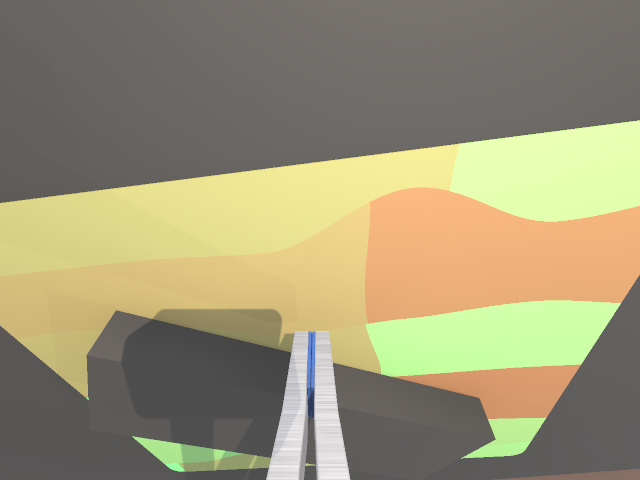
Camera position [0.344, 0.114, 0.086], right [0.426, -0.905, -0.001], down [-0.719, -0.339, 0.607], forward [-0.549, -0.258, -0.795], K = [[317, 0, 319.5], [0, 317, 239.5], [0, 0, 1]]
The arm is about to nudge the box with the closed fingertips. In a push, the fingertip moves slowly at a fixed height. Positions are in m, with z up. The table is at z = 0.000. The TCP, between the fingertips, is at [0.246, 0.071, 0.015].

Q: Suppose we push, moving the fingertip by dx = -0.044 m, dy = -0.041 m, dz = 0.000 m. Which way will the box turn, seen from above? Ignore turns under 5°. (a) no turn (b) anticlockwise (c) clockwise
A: c

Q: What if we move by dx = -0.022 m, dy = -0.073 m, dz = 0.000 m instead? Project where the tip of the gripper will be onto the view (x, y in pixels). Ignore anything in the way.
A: [431, 409]

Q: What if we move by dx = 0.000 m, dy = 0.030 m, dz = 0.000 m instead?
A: [237, 327]
